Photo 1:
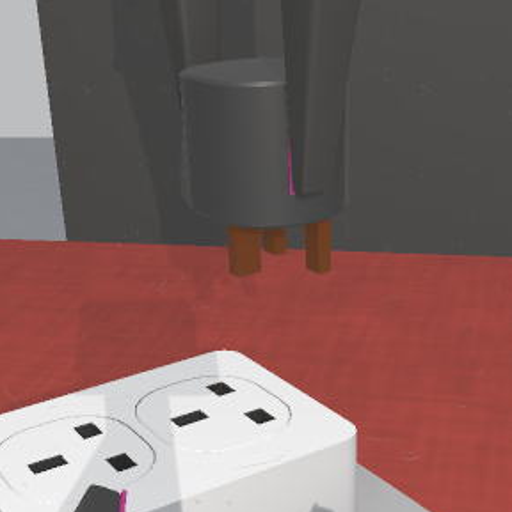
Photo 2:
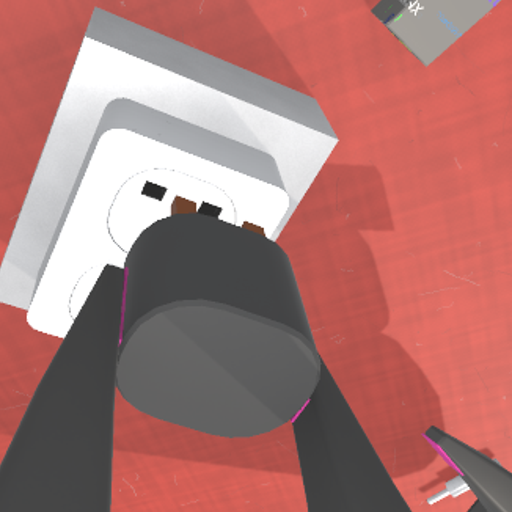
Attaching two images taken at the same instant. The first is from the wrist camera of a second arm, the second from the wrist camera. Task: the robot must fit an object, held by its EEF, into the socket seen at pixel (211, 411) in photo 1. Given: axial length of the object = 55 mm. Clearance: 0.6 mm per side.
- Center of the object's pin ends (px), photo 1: (267, 268)
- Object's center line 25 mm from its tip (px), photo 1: (265, 181)
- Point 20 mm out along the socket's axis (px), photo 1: (207, 349)
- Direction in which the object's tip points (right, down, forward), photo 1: [0.06, 0.91, 0.41]
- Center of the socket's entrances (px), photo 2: (171, 221)
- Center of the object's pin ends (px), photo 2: (203, 240)
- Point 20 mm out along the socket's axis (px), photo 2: (172, 253)
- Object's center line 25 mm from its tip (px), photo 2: (208, 292)
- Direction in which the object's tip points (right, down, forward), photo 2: [0.00, -0.49, 0.87]
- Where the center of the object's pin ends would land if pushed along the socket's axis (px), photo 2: (196, 176)
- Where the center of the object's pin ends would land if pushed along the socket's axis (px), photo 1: (272, 392)

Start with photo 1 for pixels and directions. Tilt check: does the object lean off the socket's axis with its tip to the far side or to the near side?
Near side

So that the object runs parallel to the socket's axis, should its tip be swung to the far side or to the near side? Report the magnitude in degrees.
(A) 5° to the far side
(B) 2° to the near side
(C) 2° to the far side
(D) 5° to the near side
C

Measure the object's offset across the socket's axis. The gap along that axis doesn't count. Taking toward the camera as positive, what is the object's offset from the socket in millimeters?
-10.2 mm

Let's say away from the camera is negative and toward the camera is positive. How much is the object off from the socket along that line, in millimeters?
-10.2 mm

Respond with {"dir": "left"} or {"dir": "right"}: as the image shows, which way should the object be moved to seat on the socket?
{"dir": "left"}

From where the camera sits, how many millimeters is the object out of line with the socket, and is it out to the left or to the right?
18.3 mm, to the right

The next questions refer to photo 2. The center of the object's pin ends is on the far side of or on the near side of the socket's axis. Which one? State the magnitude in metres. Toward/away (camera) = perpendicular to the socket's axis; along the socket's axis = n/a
0.0183 m to the near side
